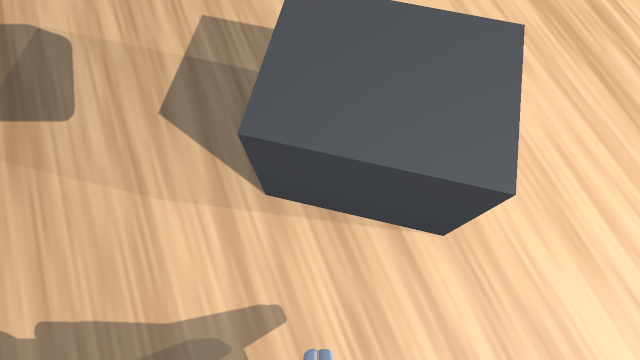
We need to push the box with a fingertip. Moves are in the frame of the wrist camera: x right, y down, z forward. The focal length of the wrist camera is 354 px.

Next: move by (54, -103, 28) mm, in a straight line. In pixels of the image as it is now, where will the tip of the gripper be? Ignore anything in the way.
(445, 79)

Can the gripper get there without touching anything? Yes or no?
No
